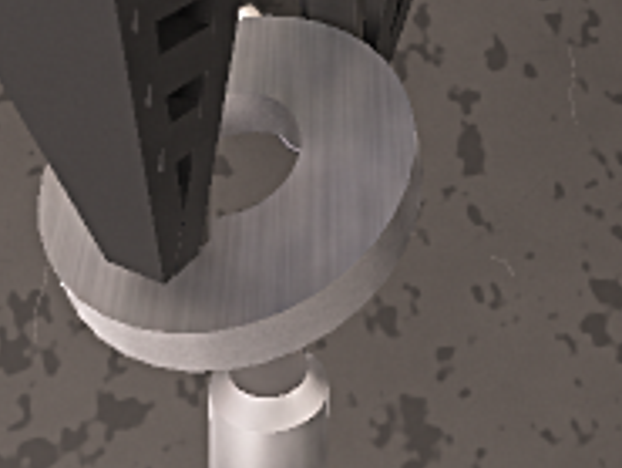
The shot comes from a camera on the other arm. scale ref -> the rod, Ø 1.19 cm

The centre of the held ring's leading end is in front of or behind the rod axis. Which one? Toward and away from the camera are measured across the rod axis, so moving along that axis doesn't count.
behind
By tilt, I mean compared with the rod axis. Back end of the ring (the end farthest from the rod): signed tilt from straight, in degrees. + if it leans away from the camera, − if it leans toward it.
-19°
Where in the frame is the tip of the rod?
(268, 367)
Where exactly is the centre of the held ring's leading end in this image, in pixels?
(240, 191)
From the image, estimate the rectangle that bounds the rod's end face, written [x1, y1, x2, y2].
[228, 339, 308, 397]
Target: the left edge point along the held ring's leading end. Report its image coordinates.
(61, 223)
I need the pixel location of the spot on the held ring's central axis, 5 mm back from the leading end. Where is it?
(228, 157)
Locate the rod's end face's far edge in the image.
(268, 339)
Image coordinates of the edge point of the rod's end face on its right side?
(308, 365)
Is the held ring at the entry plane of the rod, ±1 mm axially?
no
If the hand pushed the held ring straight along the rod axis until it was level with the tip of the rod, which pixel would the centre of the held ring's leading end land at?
(242, 356)
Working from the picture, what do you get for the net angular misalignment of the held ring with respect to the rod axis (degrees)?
23 deg
